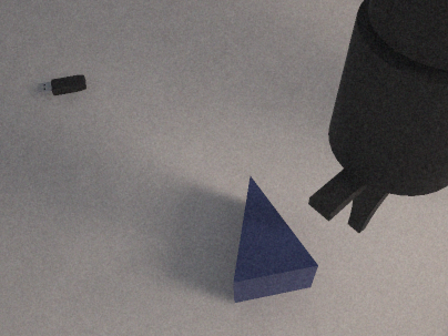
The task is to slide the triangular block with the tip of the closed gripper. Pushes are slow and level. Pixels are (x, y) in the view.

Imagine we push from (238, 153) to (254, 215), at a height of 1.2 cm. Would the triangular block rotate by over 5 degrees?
No.
